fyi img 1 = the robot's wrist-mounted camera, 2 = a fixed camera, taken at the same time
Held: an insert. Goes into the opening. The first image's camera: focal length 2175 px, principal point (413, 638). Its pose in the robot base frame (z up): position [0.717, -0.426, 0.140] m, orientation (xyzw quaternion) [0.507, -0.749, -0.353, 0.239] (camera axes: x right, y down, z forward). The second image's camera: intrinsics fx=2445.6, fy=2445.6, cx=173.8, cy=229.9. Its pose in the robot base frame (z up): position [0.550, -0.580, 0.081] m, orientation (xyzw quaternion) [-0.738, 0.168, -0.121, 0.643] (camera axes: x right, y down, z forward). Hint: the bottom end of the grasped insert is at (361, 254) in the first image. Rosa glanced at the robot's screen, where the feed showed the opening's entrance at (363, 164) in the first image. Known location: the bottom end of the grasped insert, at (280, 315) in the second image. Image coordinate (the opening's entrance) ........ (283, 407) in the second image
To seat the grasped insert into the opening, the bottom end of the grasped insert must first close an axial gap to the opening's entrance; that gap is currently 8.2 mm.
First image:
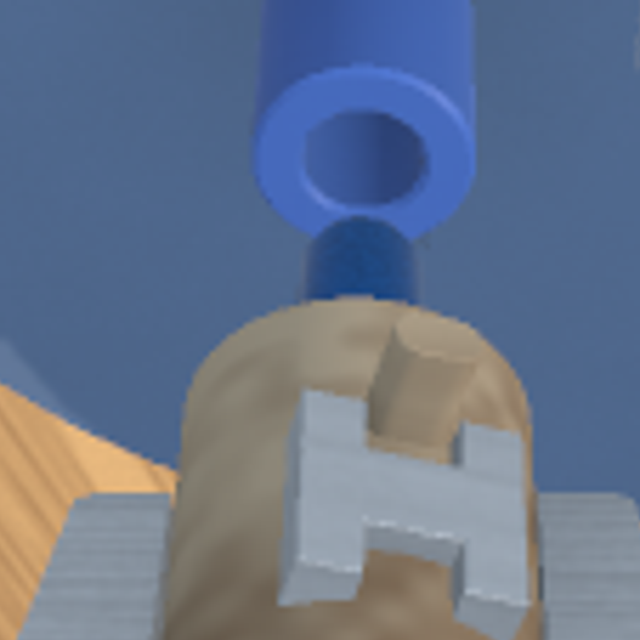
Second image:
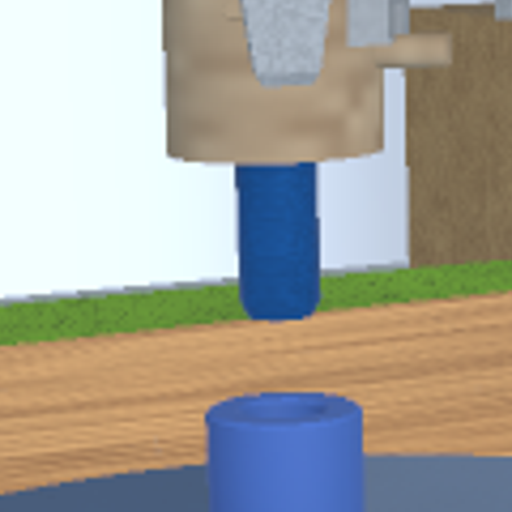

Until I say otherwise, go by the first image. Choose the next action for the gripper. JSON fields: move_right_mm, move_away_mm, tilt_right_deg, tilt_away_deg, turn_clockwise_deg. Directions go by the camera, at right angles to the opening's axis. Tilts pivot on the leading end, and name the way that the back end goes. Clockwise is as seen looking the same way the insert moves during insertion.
{"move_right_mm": 0.0, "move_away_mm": 0.0, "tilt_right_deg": 0, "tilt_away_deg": 0, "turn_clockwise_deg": 0}
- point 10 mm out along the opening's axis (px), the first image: (360, 274)
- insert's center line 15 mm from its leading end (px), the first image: (357, 438)
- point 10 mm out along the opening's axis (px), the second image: (280, 294)
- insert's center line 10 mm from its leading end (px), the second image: (277, 200)
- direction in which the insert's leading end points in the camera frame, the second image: [0.04, 0.99, 0.14]
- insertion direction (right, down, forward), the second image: [0.04, 0.99, 0.14]
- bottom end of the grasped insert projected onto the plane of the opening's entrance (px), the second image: (283, 407)
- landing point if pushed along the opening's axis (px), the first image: (363, 164)
